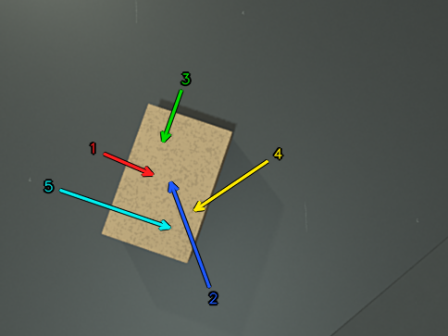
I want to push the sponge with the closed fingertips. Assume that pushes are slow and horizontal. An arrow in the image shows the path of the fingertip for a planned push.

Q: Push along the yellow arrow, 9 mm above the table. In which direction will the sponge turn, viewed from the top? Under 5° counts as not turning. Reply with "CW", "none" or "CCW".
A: CW
